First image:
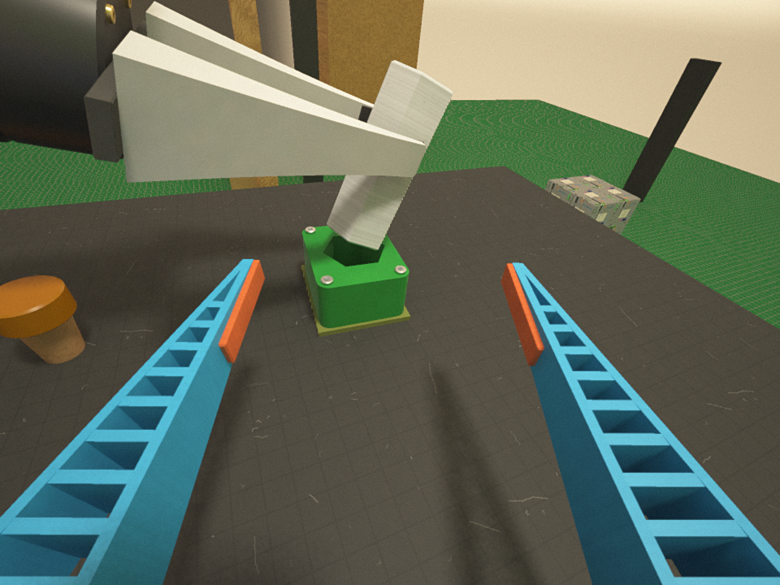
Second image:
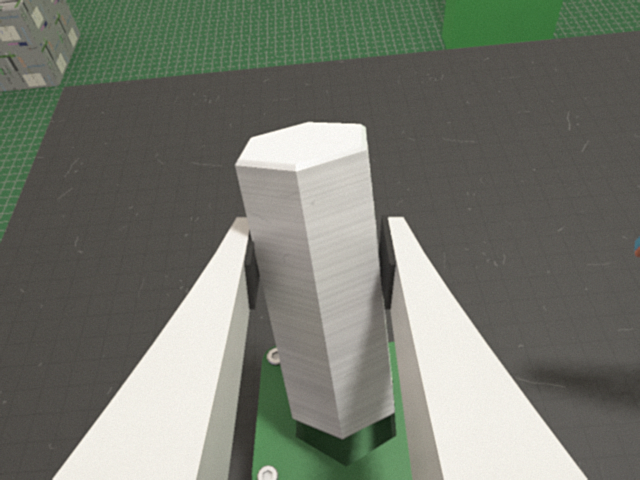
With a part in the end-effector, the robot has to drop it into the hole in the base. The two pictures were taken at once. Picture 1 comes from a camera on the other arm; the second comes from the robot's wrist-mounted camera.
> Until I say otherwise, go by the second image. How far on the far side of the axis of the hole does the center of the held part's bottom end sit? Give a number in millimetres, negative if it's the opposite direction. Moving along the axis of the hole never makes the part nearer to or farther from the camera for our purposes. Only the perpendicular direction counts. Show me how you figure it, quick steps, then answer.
The second image: leading end at [344, 396], hole at [345, 407]
The first image: leading end at [355, 234], hole at [354, 248]
Let g be the gap along the axis, d the offset away from the second image's camera, and s the offset to the right in the second image
s ≈ 0.0 mm
In the second image it looks 3.6 mm out along the axis: 0.36 g + 0.93 d = 3.6
In the first image it looks 8.4 mm out along the axis: 0.84 g + 0.18 d - 0.51 s = 8.4
Solving: g = 10.0 mm, d = 0.0 mm
Answer: 0.0

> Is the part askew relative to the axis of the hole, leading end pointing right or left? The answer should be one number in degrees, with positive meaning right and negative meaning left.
+3

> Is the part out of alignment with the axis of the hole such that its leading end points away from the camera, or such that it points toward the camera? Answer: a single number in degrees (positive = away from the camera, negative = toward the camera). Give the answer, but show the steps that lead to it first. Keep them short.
Leading end at [344, 396]
50 mm back along its center line: [323, 269]
If it were straight, that would be at [336, 322]
The difference has a component of 61.9 px away from the camera
At about 3.04 px/mm, that's 61.9 / 3.04 = 20.4 mm
Its back end leans asin(20.4 / 50) = 24° that way, so its leading end points toward the camera
Answer: -24
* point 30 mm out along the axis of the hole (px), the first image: [355, 204]
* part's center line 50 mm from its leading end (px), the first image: [390, 154]
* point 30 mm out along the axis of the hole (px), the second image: [341, 371]
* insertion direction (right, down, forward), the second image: [0.07, 0.62, 0.78]
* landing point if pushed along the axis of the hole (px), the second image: [345, 407]
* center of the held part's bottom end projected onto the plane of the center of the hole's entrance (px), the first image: [354, 248]
